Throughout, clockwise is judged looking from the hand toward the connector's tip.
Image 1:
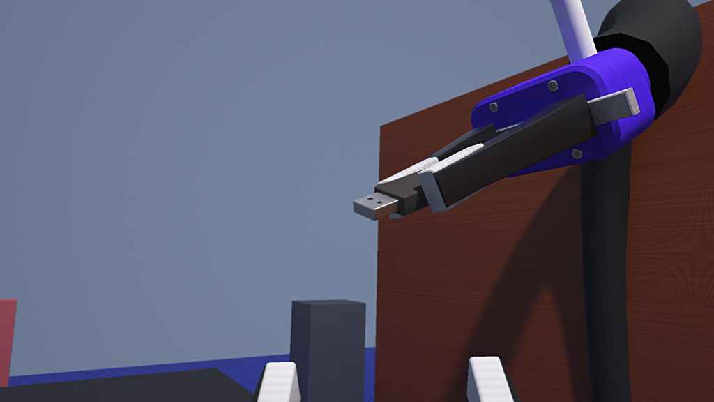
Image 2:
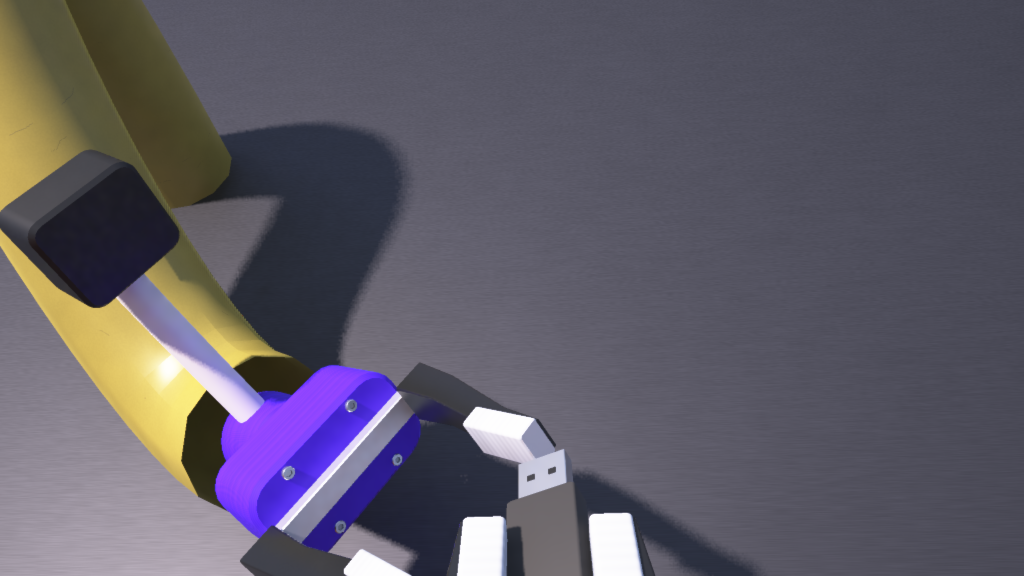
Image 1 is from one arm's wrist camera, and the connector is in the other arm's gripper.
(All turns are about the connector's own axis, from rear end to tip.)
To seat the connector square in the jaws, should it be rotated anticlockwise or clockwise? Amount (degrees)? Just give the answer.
23° clockwise
